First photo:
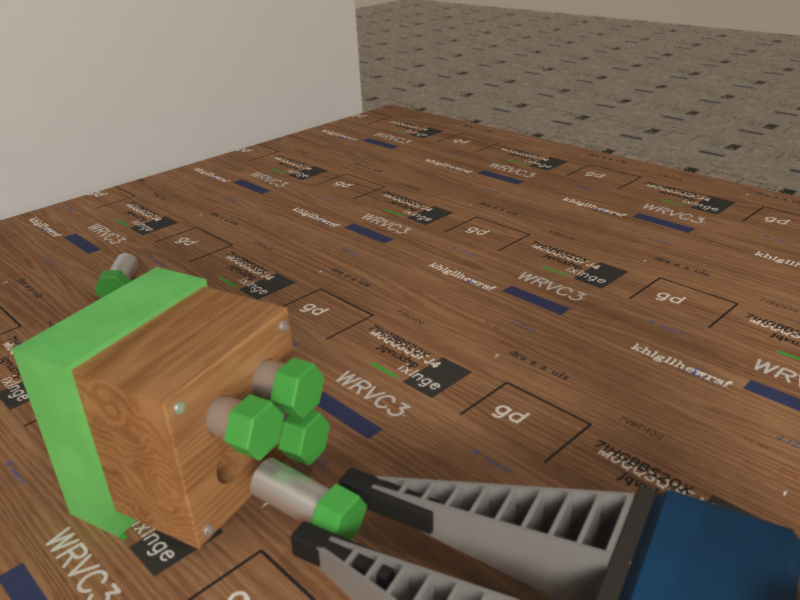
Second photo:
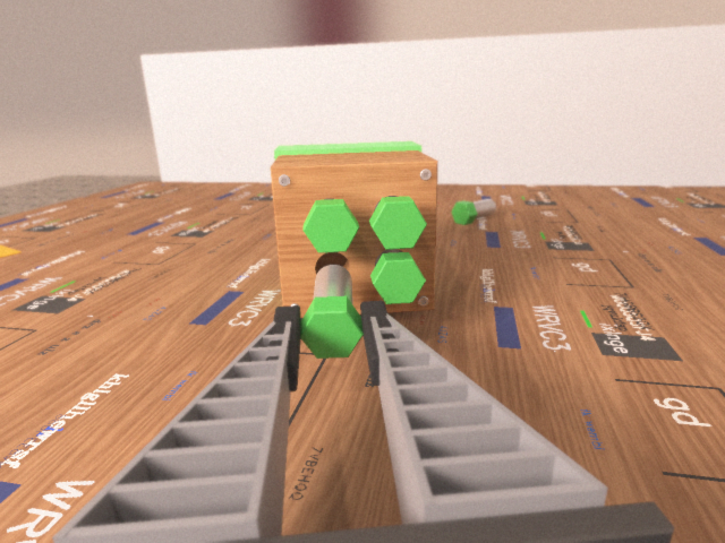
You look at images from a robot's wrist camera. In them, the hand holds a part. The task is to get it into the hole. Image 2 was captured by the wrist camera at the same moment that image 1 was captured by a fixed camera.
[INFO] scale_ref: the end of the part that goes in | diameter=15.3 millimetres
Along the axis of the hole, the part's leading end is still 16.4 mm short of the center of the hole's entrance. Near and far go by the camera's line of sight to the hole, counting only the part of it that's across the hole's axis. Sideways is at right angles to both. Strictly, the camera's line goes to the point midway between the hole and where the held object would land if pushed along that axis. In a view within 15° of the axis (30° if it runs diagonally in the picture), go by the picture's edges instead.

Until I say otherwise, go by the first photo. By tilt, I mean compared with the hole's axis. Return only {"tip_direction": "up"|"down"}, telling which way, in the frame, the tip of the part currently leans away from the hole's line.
{"tip_direction": "up"}
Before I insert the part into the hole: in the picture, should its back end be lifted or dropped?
Lifted
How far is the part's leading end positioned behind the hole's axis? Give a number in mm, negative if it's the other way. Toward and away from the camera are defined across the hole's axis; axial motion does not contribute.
-0.2
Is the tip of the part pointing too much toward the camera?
Yes
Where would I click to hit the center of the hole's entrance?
(230,464)
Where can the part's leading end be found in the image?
(263,476)
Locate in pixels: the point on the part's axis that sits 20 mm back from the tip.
(305,499)
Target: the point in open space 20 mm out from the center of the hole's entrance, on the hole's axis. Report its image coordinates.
(271,479)
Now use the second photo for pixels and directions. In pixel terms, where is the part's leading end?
(333,281)
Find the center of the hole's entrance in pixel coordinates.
(332,268)
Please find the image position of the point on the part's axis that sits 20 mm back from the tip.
(332,305)
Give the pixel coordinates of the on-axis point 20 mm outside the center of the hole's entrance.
(334,284)
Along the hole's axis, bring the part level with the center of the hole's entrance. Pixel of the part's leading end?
(332,268)
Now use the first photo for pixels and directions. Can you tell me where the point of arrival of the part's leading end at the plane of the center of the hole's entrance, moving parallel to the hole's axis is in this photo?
(230,463)
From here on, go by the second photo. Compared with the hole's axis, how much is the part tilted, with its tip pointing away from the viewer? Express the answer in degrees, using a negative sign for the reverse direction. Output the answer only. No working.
-7
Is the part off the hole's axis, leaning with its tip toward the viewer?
Yes
